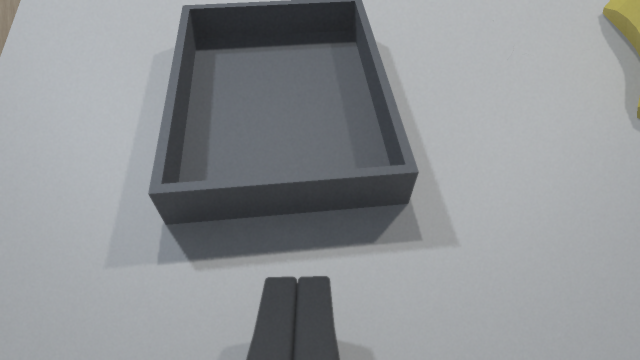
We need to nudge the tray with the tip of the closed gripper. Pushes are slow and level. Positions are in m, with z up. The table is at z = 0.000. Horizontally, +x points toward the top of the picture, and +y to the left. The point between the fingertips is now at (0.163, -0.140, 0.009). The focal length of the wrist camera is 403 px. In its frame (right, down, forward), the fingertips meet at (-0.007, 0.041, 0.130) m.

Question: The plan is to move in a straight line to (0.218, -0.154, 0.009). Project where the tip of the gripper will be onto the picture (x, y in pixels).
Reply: (338, 173)

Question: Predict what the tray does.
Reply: It slides, and turns counterclockwise by about 5° (seen from above).

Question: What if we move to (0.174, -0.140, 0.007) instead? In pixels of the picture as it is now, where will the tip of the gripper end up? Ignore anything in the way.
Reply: (299, 276)

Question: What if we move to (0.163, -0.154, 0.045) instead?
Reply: (350, 256)

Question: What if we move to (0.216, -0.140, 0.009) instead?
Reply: (302, 175)

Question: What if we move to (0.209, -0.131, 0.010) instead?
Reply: (279, 189)
